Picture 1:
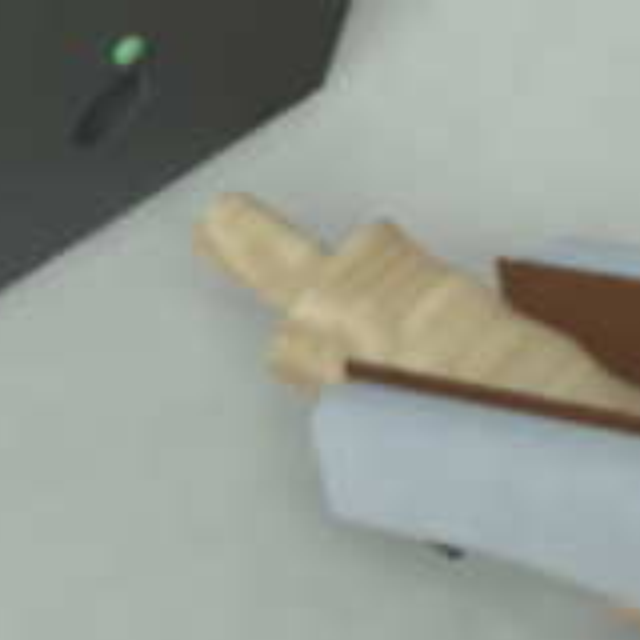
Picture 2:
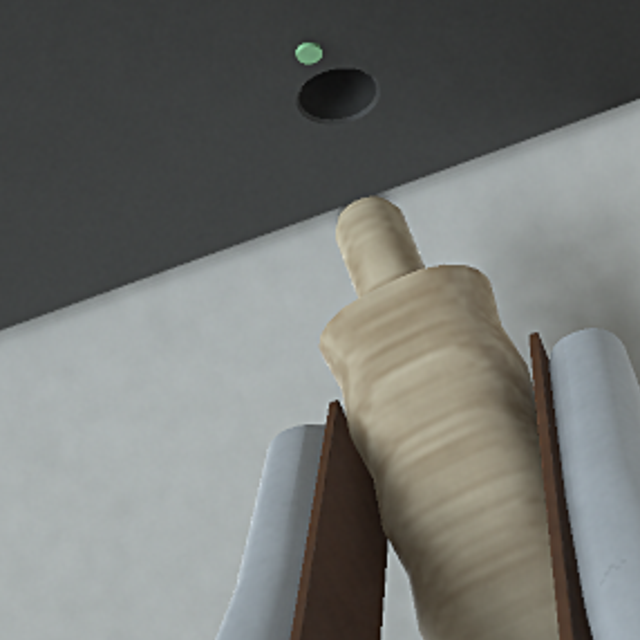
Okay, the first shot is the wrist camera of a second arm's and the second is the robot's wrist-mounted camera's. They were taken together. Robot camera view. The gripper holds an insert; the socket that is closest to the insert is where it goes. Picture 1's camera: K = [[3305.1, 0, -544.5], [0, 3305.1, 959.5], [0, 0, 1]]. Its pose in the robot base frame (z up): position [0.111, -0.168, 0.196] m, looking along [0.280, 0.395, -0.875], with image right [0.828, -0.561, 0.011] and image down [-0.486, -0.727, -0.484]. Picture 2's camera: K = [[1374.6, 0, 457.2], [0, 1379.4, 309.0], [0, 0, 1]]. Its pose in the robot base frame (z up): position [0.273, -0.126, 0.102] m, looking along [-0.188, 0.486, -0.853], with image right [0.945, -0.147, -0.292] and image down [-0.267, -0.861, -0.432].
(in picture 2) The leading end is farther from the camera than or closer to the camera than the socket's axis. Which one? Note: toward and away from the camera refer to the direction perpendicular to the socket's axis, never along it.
Farther

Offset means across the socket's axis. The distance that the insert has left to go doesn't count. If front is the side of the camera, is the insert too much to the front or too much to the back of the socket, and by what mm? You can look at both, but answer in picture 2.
Too much to the back, 1.2 mm.

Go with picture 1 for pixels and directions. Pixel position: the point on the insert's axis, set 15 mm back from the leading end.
[382, 333]

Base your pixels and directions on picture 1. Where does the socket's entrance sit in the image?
[110, 111]

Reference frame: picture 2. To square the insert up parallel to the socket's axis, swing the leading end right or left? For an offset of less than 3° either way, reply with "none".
Right

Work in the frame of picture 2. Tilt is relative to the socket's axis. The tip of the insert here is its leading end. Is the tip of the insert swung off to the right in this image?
No.

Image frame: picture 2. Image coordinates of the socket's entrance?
[338, 97]

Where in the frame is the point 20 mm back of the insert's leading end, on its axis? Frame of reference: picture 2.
[450, 429]

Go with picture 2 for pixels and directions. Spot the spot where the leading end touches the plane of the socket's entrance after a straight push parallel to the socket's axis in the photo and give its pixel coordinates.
[341, 105]

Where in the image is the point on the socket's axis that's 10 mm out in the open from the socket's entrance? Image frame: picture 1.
[206, 195]

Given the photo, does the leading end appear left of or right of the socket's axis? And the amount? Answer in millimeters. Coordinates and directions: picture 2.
0.1 mm right

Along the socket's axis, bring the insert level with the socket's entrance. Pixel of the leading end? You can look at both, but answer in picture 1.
[105, 124]

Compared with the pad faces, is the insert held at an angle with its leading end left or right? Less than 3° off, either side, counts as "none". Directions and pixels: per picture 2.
Left

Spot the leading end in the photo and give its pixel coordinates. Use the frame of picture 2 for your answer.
[365, 215]

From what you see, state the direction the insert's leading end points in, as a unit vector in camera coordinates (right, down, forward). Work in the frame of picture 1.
[-0.72, -0.61, 0.33]

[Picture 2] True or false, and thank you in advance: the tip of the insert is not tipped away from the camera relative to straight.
False

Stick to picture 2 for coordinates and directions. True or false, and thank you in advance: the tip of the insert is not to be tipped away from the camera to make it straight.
True

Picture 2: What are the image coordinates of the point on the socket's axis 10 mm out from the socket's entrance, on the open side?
[359, 195]

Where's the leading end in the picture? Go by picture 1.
[212, 218]

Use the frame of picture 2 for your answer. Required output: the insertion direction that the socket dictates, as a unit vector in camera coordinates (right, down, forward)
[-0.21, -0.84, 0.50]

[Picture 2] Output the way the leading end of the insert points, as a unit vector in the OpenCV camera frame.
[-0.34, -0.79, 0.52]

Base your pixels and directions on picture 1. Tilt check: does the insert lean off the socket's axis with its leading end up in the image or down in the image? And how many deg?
7° down

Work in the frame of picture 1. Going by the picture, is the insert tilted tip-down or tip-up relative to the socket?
tip-down

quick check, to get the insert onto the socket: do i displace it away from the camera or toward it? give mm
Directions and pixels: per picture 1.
toward the camera, 0.8 mm

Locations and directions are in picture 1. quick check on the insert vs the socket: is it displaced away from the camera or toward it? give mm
away from the camera, 0.8 mm
